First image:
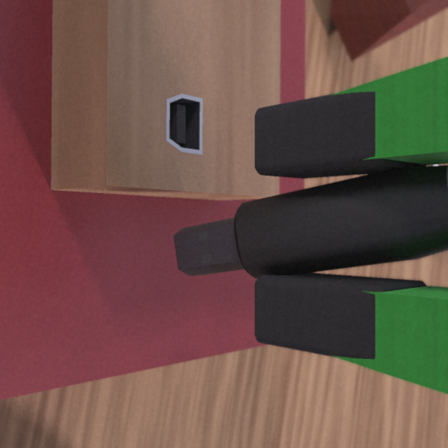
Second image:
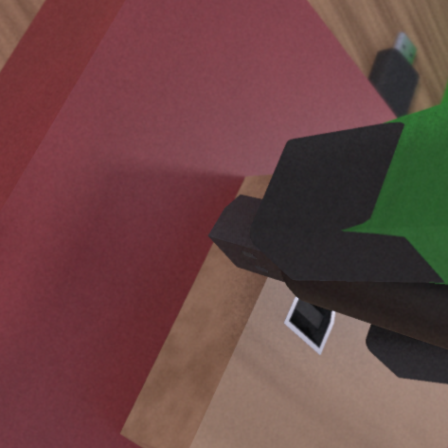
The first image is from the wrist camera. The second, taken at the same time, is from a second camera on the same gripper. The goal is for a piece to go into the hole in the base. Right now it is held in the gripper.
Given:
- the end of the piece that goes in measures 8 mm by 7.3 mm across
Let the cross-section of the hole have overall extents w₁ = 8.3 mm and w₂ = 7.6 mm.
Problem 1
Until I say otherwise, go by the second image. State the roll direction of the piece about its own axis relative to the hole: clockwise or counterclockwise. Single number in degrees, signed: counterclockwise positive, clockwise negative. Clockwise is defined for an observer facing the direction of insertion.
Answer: 1

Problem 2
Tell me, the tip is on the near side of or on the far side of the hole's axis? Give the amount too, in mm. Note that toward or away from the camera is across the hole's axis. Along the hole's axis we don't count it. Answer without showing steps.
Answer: 18.6 mm to the near side

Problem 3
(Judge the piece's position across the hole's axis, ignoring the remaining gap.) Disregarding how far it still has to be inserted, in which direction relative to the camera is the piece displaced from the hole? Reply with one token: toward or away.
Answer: toward

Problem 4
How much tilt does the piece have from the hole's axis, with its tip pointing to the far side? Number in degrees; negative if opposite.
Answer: -5

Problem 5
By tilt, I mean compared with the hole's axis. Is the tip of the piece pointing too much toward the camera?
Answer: Yes

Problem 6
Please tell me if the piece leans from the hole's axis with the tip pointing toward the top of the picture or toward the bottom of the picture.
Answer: up
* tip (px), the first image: (187, 252)
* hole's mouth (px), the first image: (184, 123)
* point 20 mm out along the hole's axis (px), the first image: (292, 104)
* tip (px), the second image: (235, 228)
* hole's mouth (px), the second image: (313, 312)
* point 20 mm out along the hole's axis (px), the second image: (442, 327)
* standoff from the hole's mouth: 1.3 mm
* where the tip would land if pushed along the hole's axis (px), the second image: (228, 228)
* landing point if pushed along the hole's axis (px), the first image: (181, 251)
